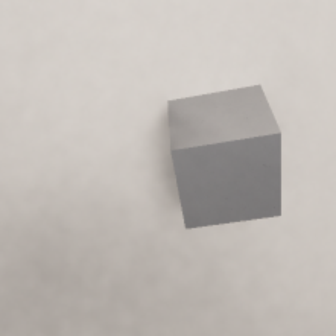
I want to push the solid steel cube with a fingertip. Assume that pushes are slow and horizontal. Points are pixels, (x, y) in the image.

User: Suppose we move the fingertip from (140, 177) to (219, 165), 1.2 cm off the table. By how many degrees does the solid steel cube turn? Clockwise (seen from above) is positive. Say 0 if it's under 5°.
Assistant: -40

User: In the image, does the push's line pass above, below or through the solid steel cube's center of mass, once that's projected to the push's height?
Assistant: Below it

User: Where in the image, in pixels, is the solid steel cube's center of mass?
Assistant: (222, 156)
